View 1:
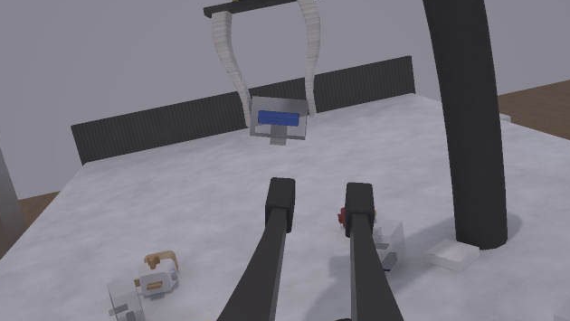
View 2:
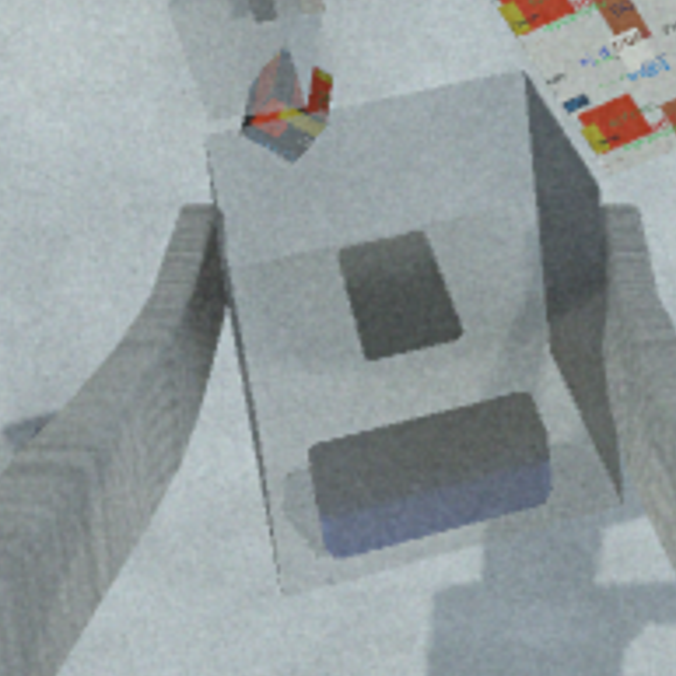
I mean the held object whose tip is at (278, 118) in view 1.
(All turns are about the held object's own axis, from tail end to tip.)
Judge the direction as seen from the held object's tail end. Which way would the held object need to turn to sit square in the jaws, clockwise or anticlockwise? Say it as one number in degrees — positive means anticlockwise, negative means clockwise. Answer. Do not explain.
-14
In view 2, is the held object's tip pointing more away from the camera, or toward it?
away
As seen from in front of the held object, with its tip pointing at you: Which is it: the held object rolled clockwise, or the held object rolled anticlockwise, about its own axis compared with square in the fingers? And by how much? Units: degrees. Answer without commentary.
14° clockwise
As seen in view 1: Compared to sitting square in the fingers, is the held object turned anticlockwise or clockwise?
clockwise
